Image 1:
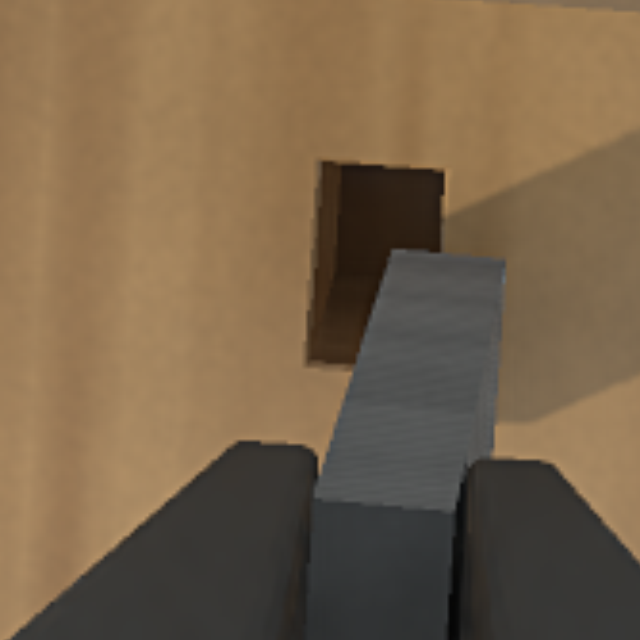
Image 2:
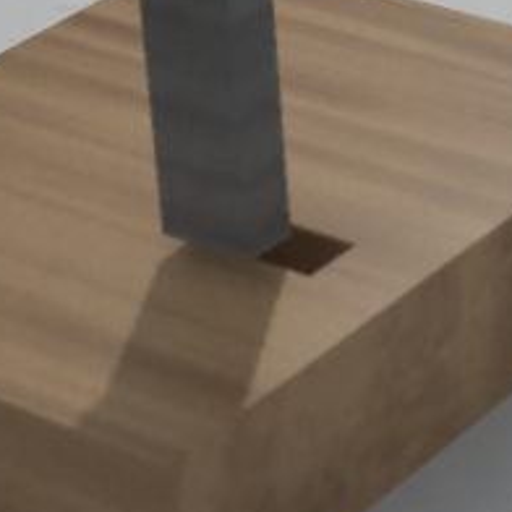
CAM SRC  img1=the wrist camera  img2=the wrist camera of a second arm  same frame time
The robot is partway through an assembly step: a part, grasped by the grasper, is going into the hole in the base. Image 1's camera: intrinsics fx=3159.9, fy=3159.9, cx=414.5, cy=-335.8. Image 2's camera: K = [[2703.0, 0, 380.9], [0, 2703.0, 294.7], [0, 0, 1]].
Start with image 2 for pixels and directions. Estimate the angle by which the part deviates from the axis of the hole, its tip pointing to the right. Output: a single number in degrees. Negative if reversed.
0
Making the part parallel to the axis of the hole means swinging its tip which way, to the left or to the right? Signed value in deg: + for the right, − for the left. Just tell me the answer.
0
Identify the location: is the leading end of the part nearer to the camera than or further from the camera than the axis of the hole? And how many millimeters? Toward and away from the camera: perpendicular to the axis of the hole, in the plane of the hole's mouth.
0.5 mm nearer
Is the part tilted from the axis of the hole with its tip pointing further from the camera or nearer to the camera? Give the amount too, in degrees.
3° nearer
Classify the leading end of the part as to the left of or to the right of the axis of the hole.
Left
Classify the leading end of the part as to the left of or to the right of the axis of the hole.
Left
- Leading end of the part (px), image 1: [443, 349]
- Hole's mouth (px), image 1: [376, 267]
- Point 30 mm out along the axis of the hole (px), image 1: [319, 505]
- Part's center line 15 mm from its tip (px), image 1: [411, 476]
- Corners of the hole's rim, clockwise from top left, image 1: [321, 162], [445, 171], [431, 373], [308, 363]
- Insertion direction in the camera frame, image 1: [0.05, -0.09, 0.99]
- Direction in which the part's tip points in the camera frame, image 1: [0.09, -0.12, 0.99]
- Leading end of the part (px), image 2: [226, 235]
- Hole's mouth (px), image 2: [284, 244]
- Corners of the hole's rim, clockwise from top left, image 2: [216, 243], [260, 214], [353, 244], [309, 275]
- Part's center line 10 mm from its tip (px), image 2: [216, 116]
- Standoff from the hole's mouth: 1.4 mm
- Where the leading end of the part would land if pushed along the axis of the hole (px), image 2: [228, 251]
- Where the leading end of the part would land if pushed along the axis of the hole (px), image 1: [444, 339]
